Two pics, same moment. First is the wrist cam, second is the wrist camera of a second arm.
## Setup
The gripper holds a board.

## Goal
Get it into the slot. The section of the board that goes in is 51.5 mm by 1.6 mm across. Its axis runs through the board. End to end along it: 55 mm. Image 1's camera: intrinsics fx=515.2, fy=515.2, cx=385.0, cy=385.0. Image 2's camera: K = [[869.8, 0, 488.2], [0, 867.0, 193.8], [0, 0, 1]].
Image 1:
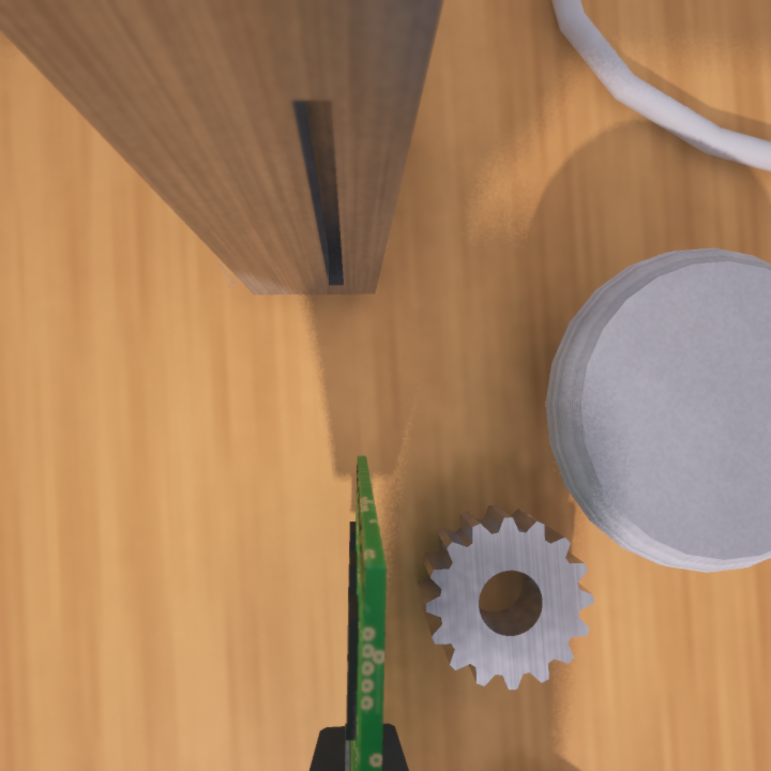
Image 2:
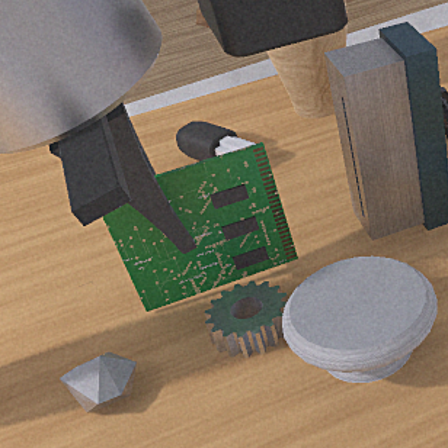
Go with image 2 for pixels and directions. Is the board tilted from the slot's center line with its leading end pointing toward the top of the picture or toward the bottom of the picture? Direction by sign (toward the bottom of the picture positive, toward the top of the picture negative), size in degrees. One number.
-1

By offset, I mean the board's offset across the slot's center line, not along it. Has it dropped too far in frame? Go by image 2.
Yes

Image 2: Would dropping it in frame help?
No

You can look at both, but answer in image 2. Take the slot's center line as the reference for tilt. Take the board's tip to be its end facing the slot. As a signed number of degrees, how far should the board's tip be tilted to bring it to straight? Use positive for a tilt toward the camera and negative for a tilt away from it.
-3°

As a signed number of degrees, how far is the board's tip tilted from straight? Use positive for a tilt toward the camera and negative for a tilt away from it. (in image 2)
+3°
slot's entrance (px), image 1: (329, 234)
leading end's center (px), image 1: (365, 488)
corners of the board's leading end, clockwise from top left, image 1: (357, 455), (366, 455), (386, 562), (364, 562)
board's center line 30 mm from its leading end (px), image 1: (360, 729)
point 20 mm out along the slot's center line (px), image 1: (332, 414)
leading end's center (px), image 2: (281, 203)
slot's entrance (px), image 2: (353, 159)
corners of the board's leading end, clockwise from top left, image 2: (263, 143), (264, 145), (298, 257), (296, 255)
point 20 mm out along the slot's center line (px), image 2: (300, 176)
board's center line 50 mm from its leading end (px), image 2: (137, 250)
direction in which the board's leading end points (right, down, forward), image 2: [0.90, -0.32, 0.28]
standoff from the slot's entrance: 0.0293 m
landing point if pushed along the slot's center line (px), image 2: (359, 178)
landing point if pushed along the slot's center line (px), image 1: (361, 250)
